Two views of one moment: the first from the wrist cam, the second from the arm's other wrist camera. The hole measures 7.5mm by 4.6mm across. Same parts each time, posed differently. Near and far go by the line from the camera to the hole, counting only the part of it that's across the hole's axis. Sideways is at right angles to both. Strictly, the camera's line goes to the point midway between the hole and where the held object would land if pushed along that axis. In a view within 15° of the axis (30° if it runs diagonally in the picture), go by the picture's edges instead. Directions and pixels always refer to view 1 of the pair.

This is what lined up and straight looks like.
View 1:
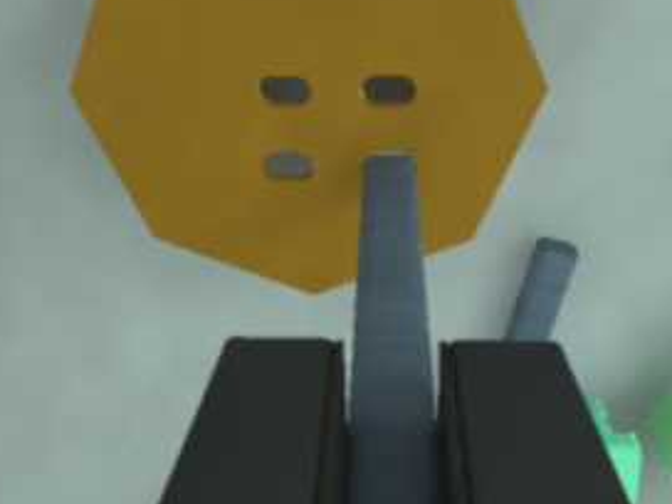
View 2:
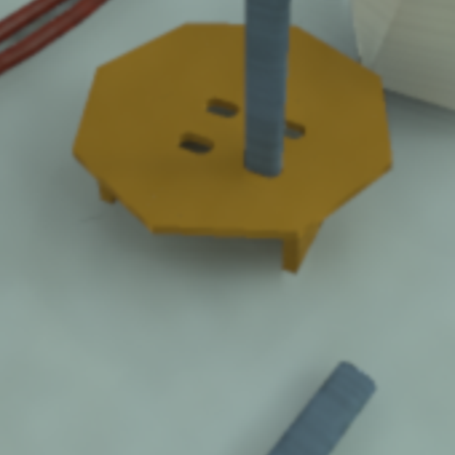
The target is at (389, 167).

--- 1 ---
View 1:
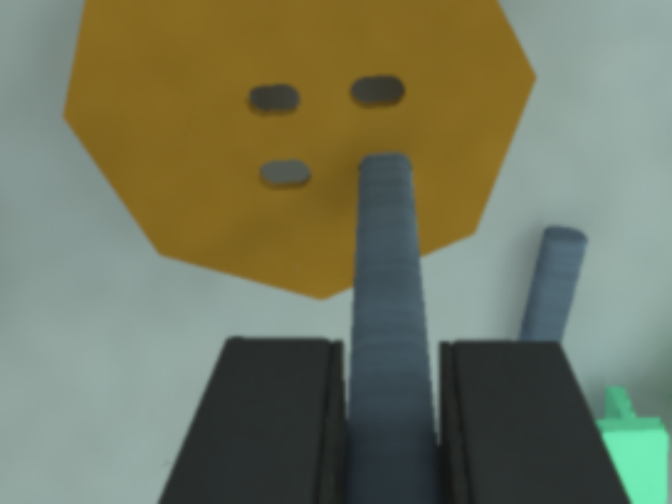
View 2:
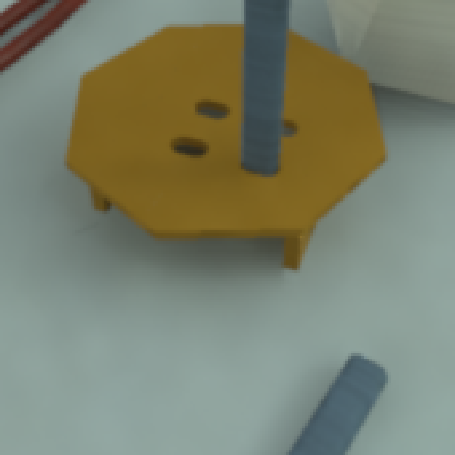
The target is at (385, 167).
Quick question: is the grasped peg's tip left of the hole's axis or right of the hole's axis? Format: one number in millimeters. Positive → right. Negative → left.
0.0
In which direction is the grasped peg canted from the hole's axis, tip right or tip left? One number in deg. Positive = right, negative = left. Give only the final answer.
-0.5
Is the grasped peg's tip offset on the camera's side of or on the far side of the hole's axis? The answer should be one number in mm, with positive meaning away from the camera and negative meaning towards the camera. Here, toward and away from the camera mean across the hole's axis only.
0.0
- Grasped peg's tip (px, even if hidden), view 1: (385, 168)

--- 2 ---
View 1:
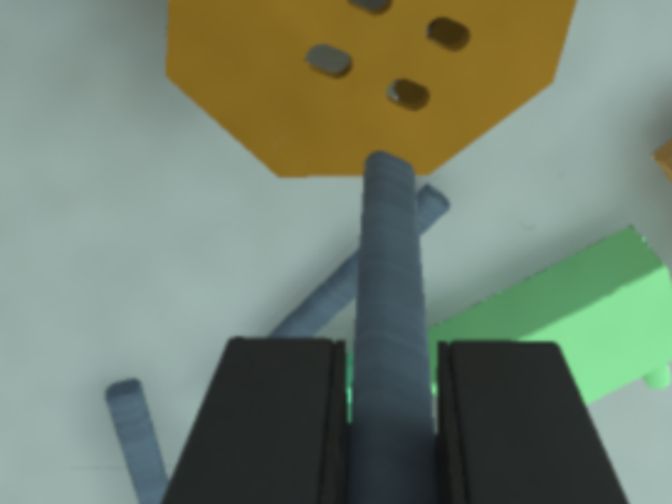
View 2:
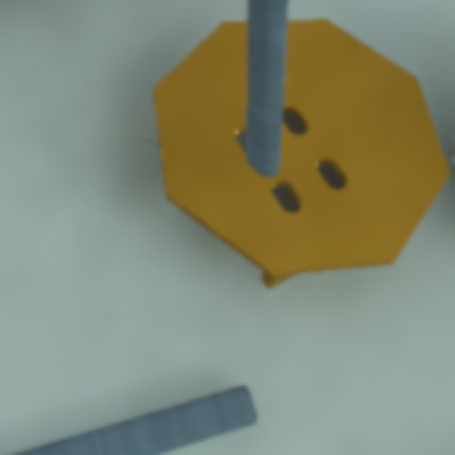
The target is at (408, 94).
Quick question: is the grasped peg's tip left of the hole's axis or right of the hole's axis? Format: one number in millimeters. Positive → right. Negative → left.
-7.2
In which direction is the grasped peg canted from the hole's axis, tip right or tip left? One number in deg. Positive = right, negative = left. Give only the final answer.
10.1
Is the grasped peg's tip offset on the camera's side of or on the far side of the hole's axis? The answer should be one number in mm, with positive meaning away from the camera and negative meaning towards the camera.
0.9
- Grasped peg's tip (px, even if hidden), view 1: (389, 167)

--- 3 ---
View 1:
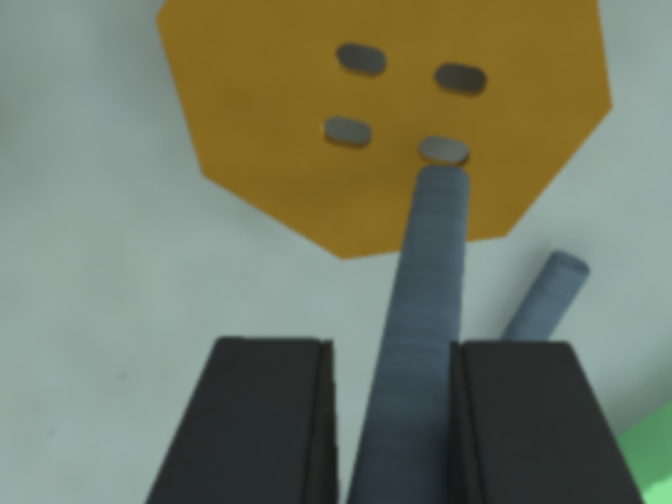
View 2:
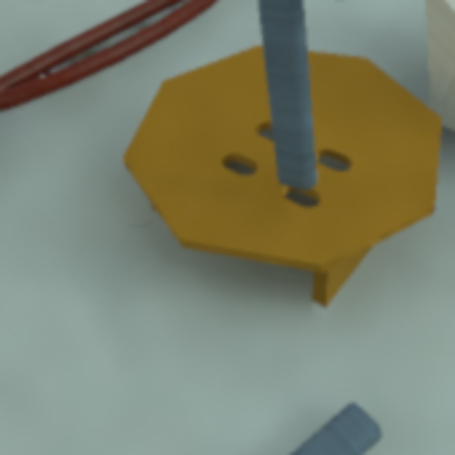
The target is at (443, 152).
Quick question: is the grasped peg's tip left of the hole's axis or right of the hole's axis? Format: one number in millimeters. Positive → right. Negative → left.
-0.3
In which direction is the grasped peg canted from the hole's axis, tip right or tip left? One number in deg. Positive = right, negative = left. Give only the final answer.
5.7
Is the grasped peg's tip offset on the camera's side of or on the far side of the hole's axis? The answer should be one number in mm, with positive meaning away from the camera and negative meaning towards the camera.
1.5
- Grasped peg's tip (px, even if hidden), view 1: (443, 178)
